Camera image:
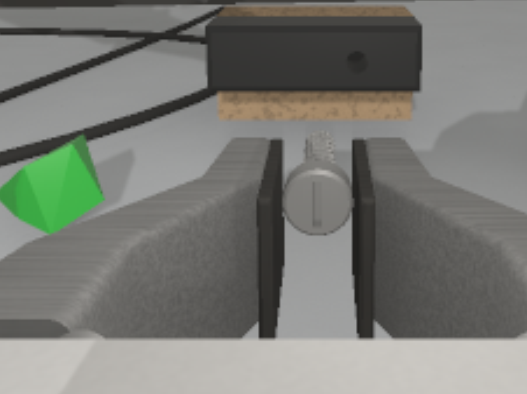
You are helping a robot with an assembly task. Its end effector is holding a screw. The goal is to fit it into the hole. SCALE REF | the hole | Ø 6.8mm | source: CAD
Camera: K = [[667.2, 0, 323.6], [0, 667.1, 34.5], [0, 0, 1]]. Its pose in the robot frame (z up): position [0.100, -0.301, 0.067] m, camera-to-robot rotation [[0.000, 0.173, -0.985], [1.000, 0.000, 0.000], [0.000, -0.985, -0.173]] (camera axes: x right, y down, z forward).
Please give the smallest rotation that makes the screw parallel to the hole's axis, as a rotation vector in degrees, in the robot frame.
[0, 0, 0]
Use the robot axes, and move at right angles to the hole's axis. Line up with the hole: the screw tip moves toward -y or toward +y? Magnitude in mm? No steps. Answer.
10.7 mm +y
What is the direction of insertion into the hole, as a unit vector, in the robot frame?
[-1.00, 0.00, 0.00]
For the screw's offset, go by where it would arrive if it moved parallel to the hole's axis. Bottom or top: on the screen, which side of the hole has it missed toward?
bottom
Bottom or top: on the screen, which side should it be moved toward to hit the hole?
top
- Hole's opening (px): (356, 62)
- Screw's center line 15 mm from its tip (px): (318, 171)
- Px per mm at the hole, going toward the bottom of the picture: 3.2
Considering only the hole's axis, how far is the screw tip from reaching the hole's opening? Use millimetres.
Hard to tell from nearly end-on: about 52 to 73 mm. A side view would help.
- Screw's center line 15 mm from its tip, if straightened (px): (319, 170)
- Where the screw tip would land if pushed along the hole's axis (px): (321, 69)
